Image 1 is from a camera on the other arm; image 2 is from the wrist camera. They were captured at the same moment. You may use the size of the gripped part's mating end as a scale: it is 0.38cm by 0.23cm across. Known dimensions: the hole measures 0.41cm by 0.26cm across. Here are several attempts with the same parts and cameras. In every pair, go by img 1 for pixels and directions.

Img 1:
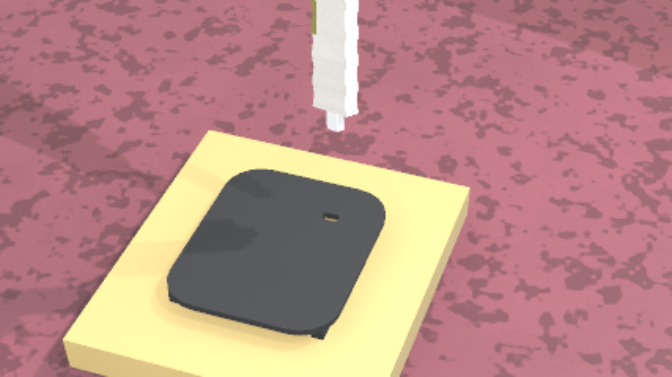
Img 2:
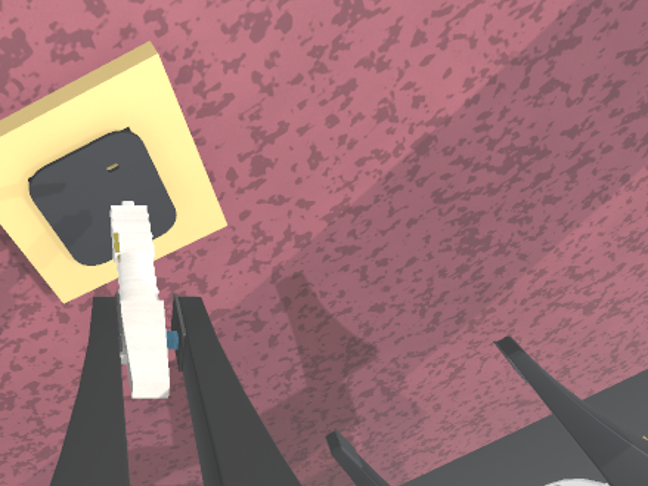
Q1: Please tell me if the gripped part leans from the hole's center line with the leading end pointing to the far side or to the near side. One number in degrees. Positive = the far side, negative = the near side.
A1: -17.1

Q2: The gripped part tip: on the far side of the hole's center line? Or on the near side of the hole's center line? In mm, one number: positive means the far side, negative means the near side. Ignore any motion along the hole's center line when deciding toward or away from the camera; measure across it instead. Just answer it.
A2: 3.2
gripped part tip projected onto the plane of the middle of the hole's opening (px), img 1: [335, 208]

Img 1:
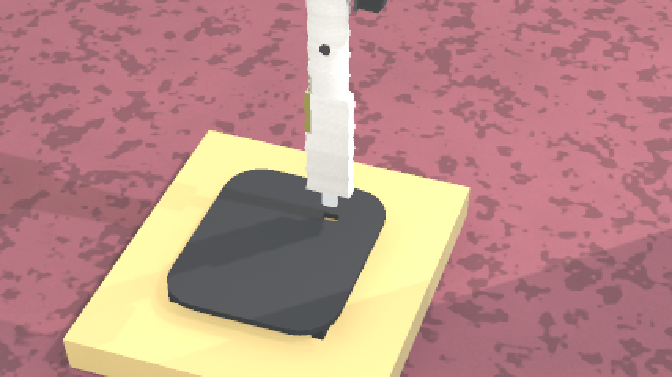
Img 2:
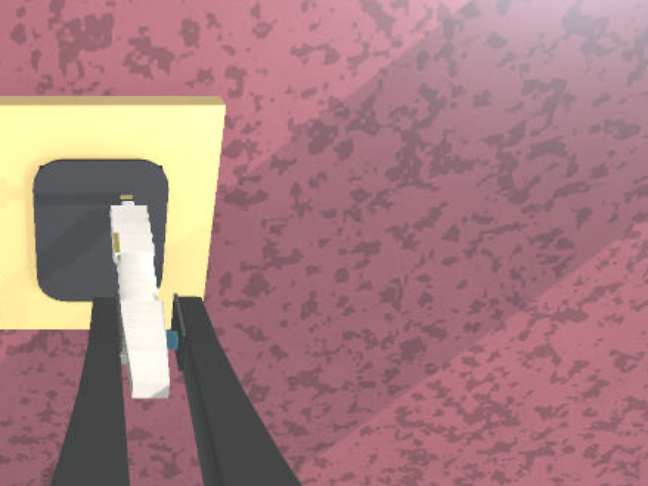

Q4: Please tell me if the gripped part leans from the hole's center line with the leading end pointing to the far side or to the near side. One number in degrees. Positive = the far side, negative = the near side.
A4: 0.0

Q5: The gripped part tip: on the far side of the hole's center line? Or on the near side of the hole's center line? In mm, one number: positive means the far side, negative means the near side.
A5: 0.0
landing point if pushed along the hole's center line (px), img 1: [330, 217]

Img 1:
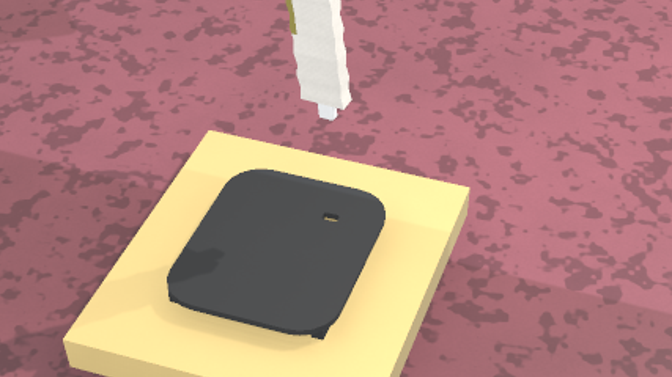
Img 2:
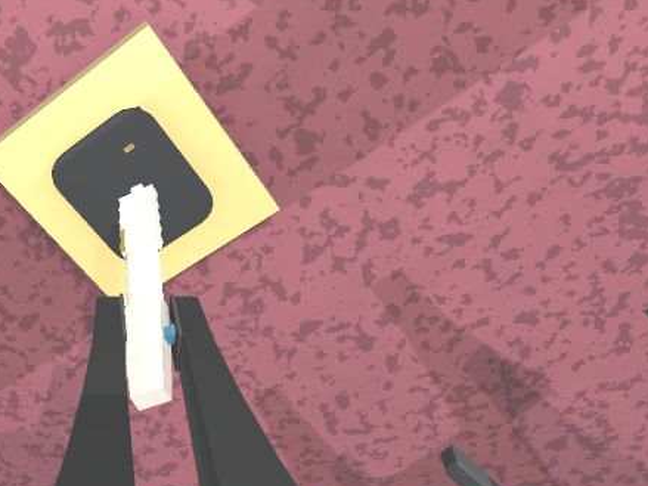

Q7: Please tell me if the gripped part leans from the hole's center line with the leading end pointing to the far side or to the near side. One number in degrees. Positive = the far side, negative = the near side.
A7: 1.5

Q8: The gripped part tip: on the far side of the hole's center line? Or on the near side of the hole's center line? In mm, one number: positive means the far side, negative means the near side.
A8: -1.0
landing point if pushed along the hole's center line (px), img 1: [329, 219]
